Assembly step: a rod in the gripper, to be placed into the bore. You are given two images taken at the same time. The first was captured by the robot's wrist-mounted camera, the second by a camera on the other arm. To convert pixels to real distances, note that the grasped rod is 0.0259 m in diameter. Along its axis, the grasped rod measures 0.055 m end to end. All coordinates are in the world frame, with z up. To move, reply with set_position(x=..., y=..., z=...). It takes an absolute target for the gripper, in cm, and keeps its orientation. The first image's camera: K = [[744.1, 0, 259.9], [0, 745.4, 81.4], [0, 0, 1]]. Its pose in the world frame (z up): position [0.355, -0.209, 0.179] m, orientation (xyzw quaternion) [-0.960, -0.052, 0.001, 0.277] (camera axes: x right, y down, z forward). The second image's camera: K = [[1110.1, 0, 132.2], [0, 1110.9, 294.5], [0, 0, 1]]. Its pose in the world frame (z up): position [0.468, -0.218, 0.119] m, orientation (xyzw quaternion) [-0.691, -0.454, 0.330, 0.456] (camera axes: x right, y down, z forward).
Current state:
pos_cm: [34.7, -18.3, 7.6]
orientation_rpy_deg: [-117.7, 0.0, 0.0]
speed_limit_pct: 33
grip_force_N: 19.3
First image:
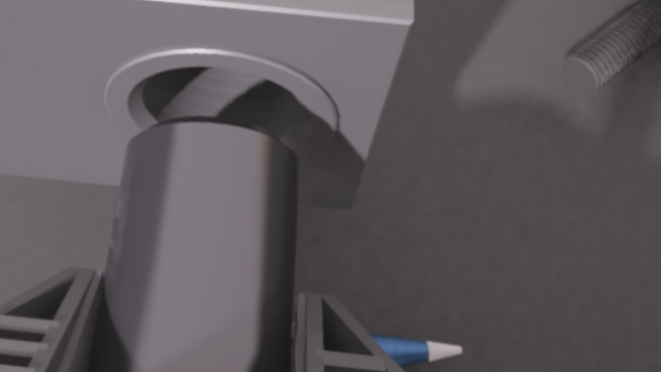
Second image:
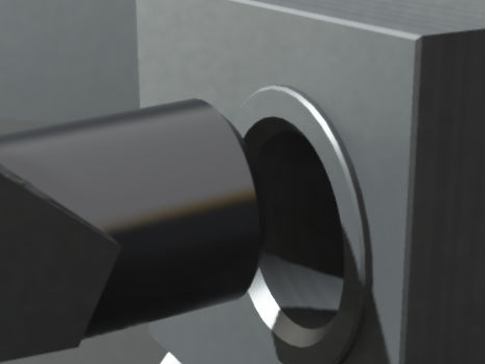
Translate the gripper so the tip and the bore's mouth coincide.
set_position(x=34.7, y=-17.4, z=7.0)

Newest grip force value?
19.3 N
